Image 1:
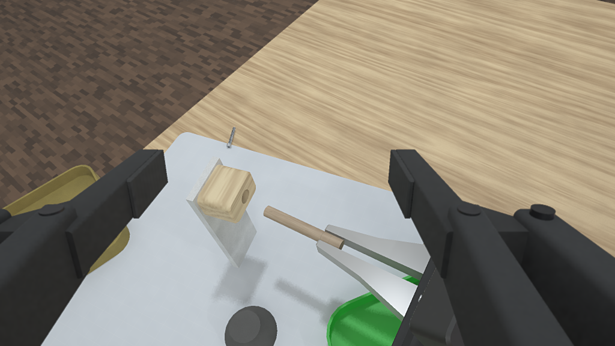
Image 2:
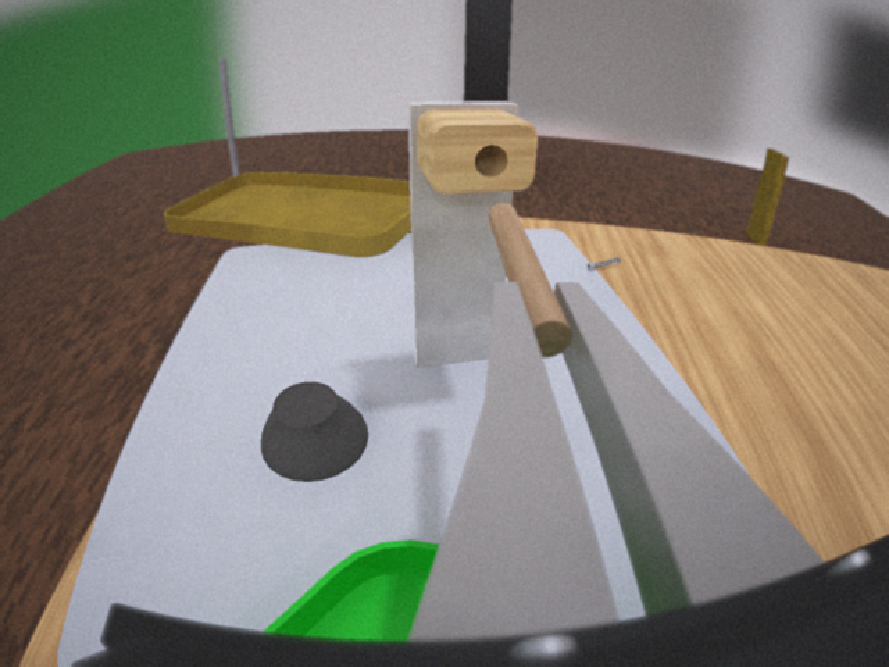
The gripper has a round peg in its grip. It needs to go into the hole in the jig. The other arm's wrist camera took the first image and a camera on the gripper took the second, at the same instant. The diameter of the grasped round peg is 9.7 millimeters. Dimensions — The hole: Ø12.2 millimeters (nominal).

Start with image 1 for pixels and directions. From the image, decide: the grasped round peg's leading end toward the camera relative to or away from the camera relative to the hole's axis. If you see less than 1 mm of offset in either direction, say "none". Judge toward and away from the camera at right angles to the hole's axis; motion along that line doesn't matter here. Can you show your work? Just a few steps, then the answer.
Image 1: tip at [266, 210], hole at [245, 196]
Image 2: tip at [502, 216], hole at [491, 161]
Let g be the gap along the axis, d the offset away from image 1's camera, and s the offset downward in image 1
s ≈ 6.9 mm
In image 1 it looks 20.0 mm out along the axis: 0.9 g + 0.44 d - 0.01 s = 20.0
In image 2 it looks 14.8 mm out along the axis: 0.38 g + 0.84 d - 0.38 s = 14.8
Solving: g = 15.6 mm, d = 13.7 mm
So: Away
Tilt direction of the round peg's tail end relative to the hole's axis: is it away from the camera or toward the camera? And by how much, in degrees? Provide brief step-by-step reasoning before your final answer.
If it were straight, the round peg would be seen about 67° from end-on
It's seen about 64° from end-on
Its tail end leans 67 - 64 = 3° toward the camera, so its tip points away from the camera
So: Toward, 3°
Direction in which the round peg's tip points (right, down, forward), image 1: [-0.85, -0.35, 0.39]
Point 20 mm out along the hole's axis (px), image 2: [509, 176]
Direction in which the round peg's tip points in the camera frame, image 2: [-0.05, -0.58, 0.81]
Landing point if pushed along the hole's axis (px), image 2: [489, 201]
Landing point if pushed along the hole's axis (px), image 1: [250, 206]
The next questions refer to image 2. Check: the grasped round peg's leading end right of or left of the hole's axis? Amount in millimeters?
Left, 0.3 mm
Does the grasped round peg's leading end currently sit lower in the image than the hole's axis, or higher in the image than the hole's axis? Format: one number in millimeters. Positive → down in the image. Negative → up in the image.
15.3
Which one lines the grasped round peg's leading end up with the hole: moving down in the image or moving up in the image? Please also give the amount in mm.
Up, 15.3 mm
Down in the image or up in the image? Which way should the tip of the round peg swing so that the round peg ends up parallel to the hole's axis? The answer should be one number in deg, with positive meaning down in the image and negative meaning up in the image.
0
